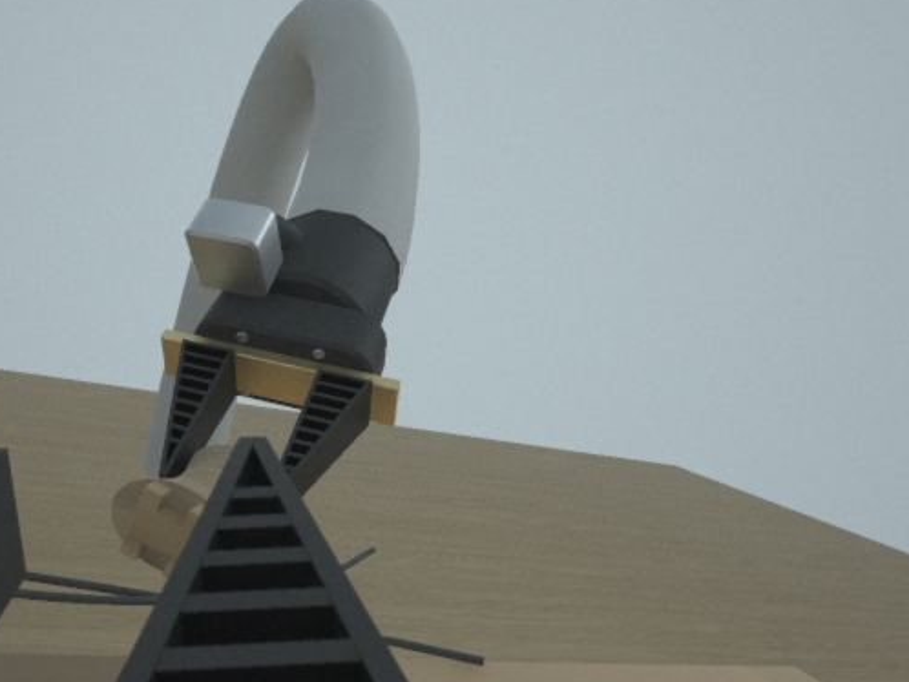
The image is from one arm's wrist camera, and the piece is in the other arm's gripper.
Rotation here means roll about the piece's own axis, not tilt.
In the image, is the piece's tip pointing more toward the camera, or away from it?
toward
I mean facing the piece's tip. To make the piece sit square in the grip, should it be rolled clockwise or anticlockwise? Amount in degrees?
anticlockwise, 12°
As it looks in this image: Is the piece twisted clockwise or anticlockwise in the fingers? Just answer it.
clockwise
